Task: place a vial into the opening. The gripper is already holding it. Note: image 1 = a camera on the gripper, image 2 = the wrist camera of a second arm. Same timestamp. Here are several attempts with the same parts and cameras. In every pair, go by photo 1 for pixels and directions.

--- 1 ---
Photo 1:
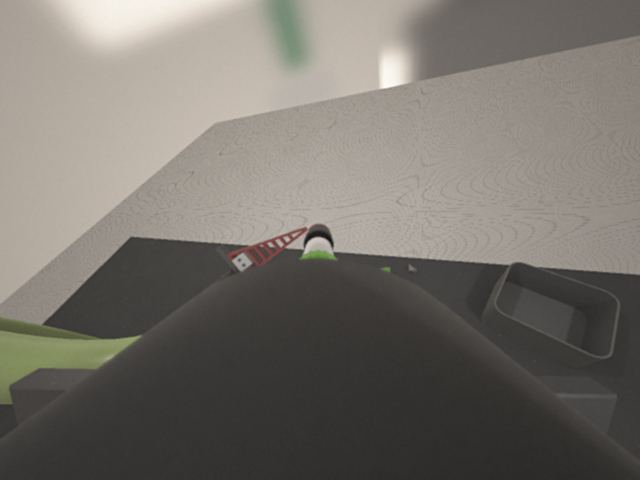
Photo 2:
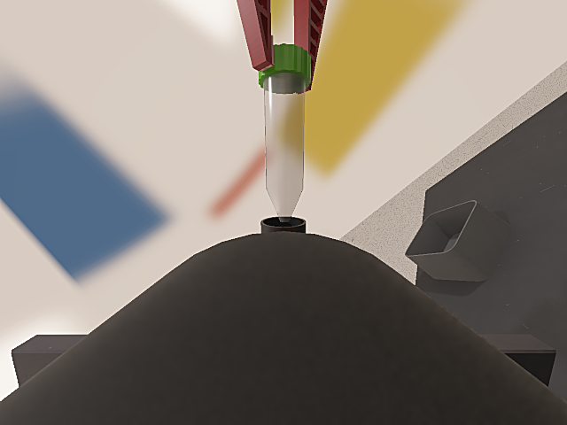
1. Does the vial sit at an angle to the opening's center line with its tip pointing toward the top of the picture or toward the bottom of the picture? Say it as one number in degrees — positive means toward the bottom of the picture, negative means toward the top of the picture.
0.0

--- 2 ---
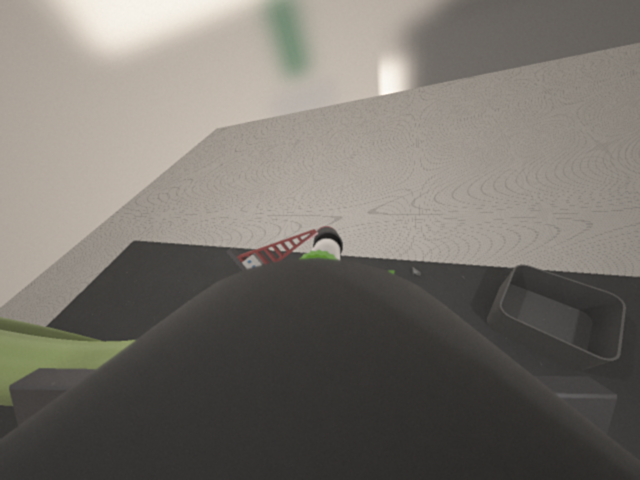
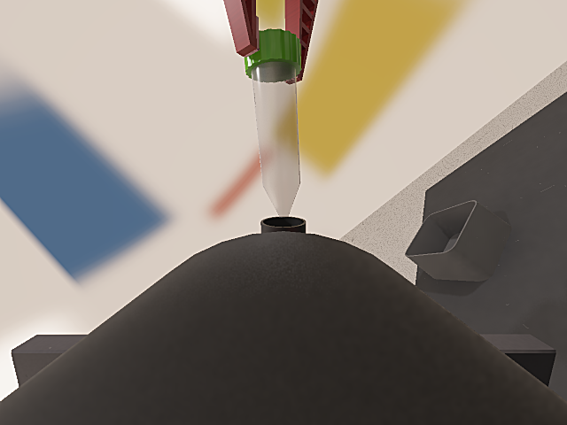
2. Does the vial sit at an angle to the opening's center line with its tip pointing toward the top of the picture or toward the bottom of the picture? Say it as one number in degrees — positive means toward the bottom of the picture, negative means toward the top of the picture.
-0.1

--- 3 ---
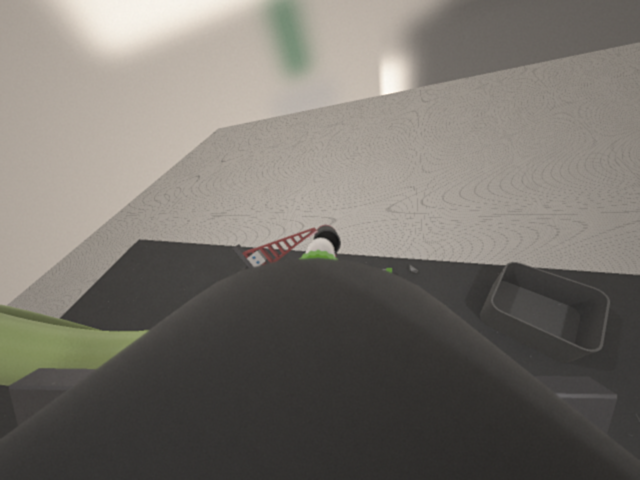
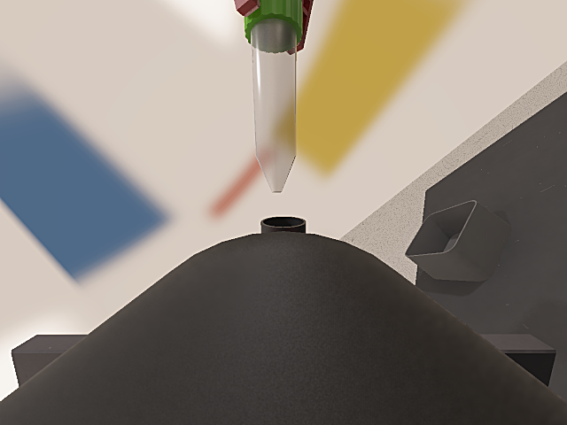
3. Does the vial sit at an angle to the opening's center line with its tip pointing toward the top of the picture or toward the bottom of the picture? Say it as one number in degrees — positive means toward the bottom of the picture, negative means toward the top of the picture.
-0.4

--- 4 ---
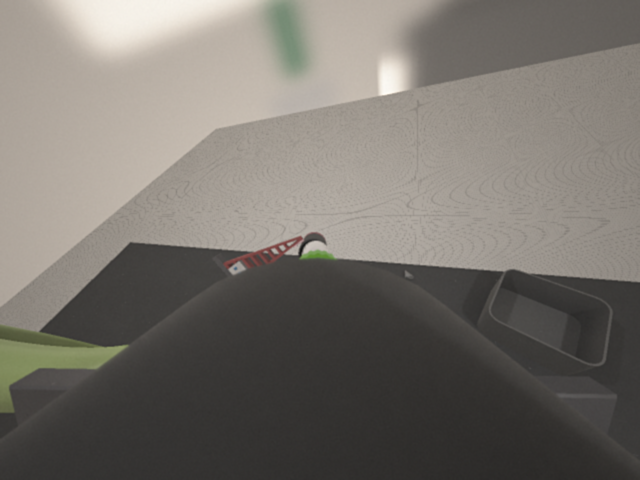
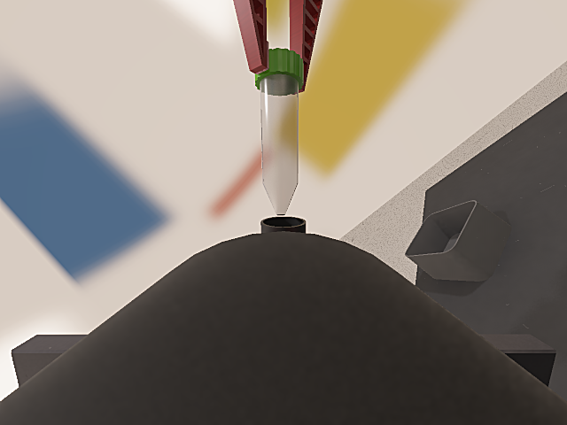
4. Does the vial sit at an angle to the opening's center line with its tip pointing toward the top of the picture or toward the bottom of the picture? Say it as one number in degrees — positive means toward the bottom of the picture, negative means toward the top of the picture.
1.9
